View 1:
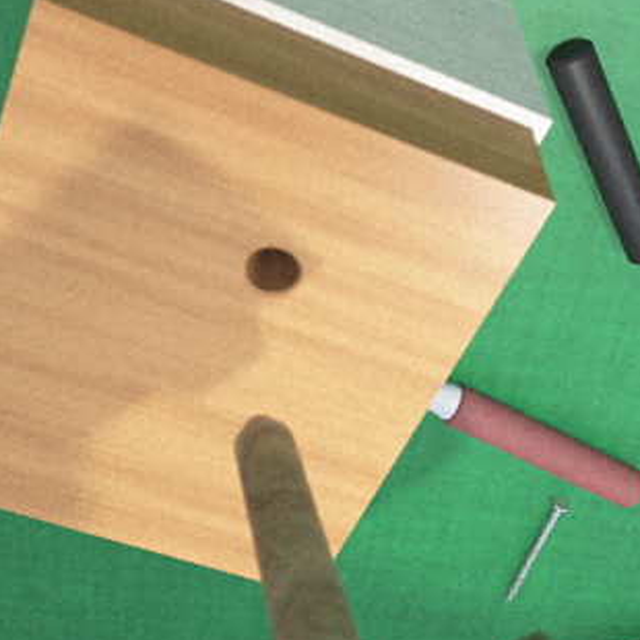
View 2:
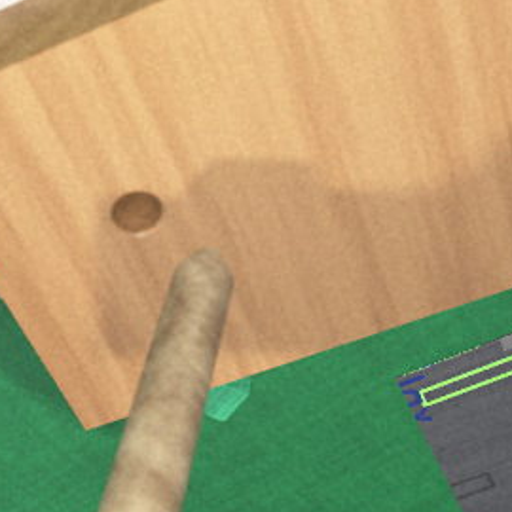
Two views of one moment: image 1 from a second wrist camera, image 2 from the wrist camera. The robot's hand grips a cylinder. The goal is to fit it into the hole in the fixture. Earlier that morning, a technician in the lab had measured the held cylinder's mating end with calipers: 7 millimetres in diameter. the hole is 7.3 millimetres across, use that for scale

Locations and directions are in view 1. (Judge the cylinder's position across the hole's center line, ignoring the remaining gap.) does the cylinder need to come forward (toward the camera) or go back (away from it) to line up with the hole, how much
forward, 9.1 mm

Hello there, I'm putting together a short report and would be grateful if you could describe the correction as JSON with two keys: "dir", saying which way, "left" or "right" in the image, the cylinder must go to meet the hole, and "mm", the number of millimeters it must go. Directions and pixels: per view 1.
{"dir": "left", "mm": 1.2}

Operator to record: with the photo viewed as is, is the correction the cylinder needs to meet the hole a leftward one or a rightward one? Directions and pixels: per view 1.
Leftward

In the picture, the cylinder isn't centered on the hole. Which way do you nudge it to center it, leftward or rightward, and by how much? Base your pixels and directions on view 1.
Leftward, 1.2 mm

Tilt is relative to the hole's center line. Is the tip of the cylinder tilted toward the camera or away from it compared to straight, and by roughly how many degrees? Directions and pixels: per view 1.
Away from the camera, 15.6°

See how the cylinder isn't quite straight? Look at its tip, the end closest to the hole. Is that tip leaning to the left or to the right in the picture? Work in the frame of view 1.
Left
